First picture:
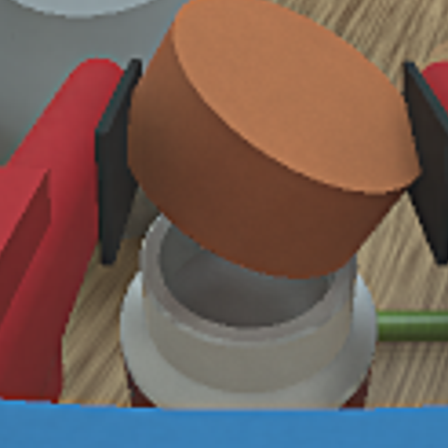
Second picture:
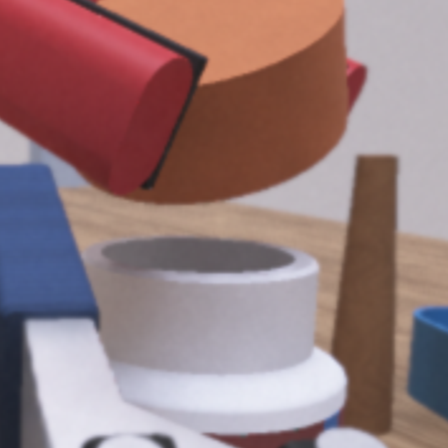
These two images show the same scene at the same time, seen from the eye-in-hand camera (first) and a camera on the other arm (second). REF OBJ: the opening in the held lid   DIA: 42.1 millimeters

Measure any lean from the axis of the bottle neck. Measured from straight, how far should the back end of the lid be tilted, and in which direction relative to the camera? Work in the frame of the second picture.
27°, away from the camera
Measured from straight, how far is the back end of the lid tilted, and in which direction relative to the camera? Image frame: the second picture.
27°, toward the camera
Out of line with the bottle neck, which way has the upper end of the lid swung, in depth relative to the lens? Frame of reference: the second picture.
Toward the lens
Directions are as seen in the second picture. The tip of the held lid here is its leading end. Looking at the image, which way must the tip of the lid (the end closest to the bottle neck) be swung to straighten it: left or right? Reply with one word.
left
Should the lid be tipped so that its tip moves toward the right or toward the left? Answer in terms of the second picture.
Its tip should move toward the left.
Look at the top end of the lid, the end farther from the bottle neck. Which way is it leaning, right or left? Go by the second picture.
Left
